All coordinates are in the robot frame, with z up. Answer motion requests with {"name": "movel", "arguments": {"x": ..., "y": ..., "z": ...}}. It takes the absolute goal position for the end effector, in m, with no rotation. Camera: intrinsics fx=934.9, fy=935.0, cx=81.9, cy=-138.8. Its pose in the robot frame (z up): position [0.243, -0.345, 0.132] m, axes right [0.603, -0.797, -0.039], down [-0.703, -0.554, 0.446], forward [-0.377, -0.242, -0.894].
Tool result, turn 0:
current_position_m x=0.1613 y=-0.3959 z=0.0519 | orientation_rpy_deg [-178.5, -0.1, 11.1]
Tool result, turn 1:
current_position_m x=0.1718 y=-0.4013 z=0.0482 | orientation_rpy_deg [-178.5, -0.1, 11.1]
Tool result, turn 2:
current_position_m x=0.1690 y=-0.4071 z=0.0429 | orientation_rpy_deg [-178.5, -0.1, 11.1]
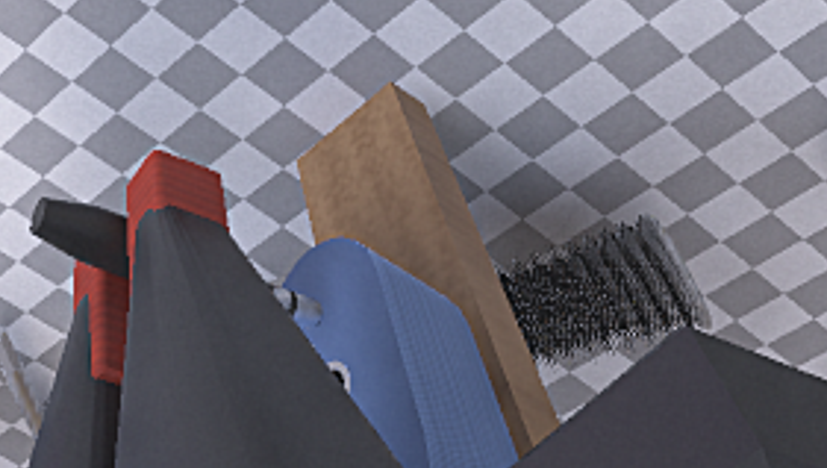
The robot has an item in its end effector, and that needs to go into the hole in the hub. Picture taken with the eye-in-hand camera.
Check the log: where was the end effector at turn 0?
x=0.1613 y=-0.3959 z=0.0519

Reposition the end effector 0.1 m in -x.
{"name": "movel", "arguments": {"x": 0.0690, "y": -0.4071, "z": 0.0429}}
